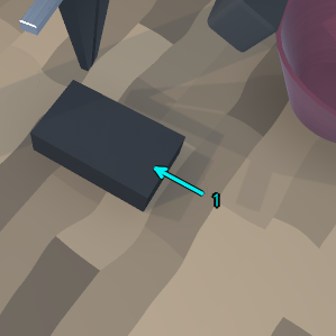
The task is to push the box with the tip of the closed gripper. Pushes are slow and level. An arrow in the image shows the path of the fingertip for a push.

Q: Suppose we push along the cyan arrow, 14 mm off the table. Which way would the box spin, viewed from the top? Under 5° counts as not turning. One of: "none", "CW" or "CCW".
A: none
